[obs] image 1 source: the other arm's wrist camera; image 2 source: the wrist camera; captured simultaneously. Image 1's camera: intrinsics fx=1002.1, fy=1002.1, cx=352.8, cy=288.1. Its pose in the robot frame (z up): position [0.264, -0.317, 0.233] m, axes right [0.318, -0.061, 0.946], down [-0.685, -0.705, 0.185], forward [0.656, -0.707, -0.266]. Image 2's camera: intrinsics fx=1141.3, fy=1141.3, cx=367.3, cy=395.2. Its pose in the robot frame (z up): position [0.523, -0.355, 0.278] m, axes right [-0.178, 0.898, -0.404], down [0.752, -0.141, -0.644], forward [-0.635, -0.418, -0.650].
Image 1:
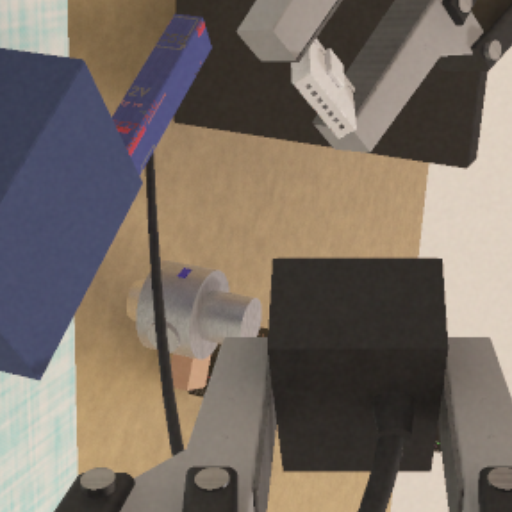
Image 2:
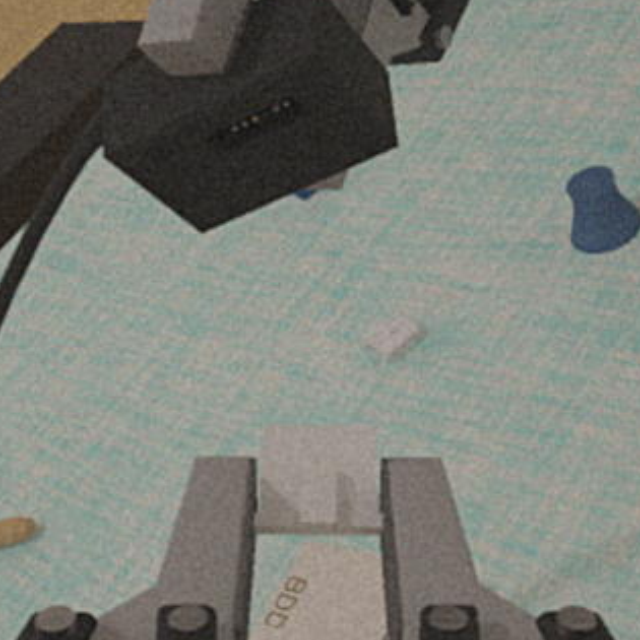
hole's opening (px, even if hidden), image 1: [391, 311]
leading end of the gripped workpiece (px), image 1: [325, 107]
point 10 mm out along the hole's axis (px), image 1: [390, 265]
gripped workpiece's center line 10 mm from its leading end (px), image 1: [322, 78]
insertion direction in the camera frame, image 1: [0.00, 0.81, -0.59]
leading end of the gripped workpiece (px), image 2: [319, 429]
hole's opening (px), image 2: [255, 126]
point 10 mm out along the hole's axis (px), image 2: [258, 175]
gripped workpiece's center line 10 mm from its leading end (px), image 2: [318, 494]
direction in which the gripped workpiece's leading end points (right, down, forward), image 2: [-0.01, -0.94, 0.35]
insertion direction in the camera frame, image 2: [-0.09, -0.88, 0.46]
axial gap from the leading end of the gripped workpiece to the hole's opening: 0.0501 m
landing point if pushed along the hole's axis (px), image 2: [297, 165]
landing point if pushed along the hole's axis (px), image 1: [320, 311]
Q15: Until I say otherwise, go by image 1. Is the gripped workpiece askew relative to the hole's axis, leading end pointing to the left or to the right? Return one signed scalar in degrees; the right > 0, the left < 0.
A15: +3.8
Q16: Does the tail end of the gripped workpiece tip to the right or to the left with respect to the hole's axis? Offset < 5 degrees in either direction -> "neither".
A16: neither
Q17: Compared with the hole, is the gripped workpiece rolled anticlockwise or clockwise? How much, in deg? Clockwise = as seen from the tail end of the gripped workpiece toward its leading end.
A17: clockwise, 31.9 degrees
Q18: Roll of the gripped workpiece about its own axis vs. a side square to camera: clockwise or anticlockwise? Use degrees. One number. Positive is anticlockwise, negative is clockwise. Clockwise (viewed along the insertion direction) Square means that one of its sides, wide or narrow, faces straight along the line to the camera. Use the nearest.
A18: -29.7
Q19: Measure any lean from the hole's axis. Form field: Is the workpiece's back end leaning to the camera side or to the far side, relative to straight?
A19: The back end leans 7.7° to the far side.
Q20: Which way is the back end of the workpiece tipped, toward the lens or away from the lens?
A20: Away from the lens
